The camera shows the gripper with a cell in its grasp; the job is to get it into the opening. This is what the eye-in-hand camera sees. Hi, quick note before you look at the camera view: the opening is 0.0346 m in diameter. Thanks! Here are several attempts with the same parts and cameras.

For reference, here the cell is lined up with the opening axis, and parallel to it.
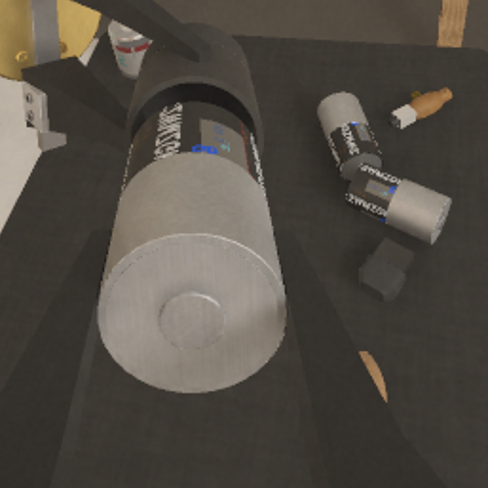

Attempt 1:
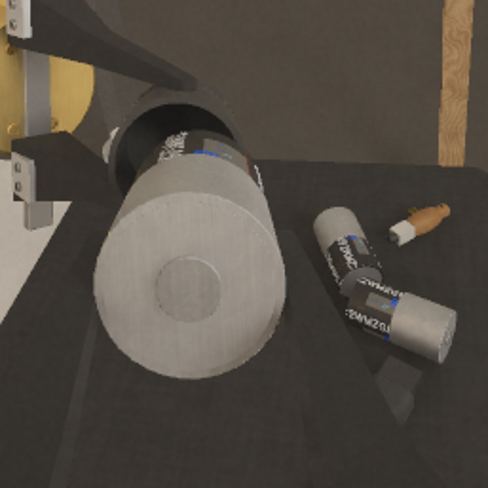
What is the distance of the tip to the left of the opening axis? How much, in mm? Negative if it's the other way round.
-5.7

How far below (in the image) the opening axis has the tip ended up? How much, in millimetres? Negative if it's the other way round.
4.8

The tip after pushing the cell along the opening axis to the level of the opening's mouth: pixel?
[198, 182]

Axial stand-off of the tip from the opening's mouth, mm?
Hard to tell from nearly end-on: roughly 0 to 19 mm. A look from the side would settle it.

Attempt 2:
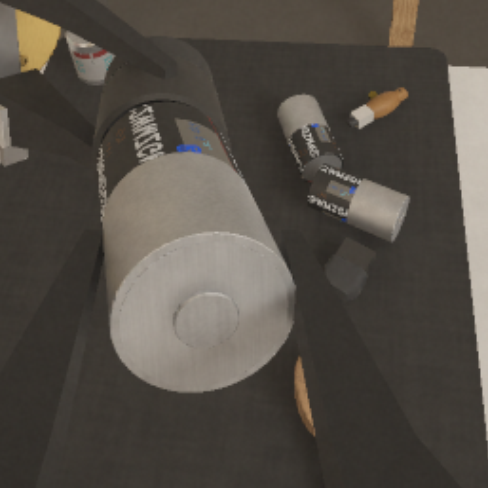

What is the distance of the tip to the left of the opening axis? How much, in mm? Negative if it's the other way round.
-0.2

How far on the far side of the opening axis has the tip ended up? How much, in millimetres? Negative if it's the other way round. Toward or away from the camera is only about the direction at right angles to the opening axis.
-4.5

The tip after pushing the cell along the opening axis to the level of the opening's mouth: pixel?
[161, 143]

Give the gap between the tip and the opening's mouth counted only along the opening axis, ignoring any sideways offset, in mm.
10.7

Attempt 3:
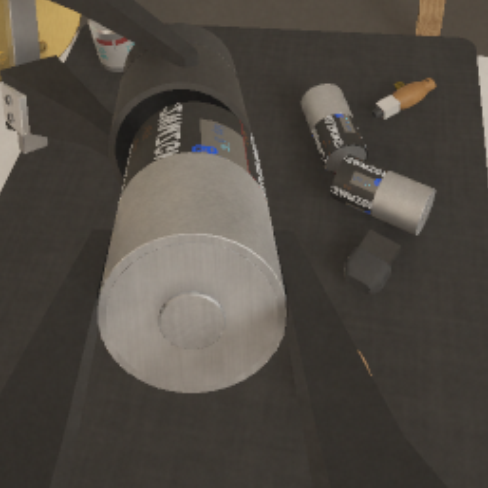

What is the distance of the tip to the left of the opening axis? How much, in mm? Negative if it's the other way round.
-3.2

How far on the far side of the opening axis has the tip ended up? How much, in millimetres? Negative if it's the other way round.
0.4

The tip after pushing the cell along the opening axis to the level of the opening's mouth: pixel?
[193, 151]

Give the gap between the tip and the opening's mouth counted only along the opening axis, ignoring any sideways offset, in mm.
5.8

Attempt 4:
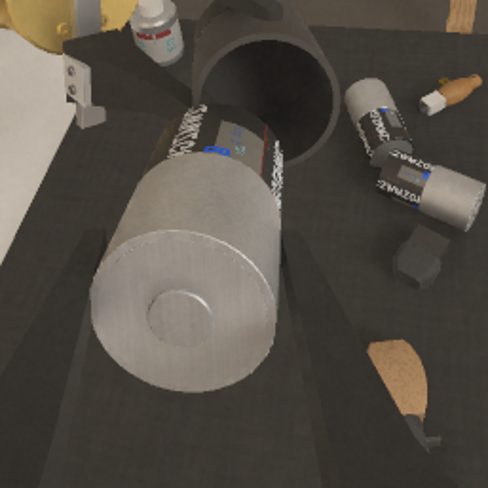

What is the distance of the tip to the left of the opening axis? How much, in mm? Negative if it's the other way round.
14.5

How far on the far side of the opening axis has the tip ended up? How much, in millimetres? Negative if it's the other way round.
11.8

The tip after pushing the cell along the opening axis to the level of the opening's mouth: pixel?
[218, 153]

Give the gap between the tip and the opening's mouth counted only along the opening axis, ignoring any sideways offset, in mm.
5.6

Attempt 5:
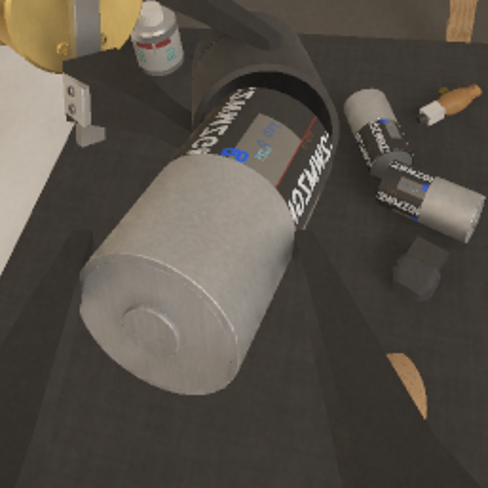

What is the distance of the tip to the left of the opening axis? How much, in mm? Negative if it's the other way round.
0.0

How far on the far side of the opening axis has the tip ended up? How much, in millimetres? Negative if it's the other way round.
-0.1

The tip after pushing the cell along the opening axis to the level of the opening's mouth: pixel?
[265, 133]

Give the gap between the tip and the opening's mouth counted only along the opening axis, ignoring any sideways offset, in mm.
7.3

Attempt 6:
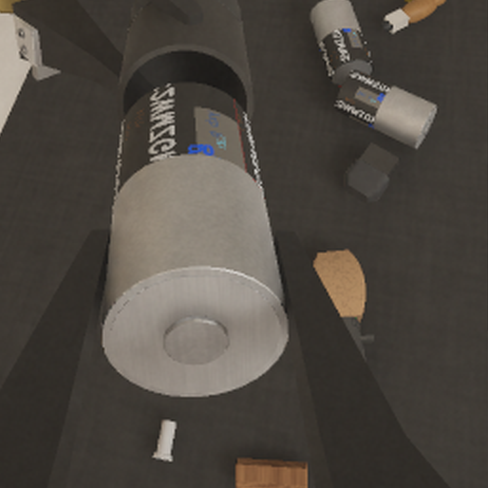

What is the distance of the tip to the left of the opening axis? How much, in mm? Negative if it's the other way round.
-0.3

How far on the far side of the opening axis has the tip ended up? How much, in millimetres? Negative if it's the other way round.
-2.1

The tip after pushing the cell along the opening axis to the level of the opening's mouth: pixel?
[186, 98]

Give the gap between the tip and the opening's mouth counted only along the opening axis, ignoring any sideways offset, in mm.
18.9

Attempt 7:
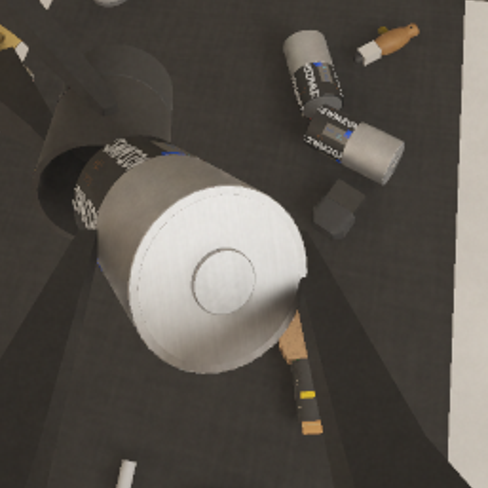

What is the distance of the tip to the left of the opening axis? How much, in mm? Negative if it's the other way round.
-10.4

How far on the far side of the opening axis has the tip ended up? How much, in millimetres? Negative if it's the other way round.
-13.0

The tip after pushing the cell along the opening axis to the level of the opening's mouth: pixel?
[141, 163]

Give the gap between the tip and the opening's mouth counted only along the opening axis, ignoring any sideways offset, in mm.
14.7
